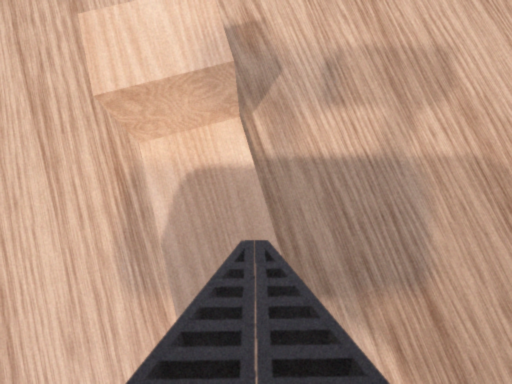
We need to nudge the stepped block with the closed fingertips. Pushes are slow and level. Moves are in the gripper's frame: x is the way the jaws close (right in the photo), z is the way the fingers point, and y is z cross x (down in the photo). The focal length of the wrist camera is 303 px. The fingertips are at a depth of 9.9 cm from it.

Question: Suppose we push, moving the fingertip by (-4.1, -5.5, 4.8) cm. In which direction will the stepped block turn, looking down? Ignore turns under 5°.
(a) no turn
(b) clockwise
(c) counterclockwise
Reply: a
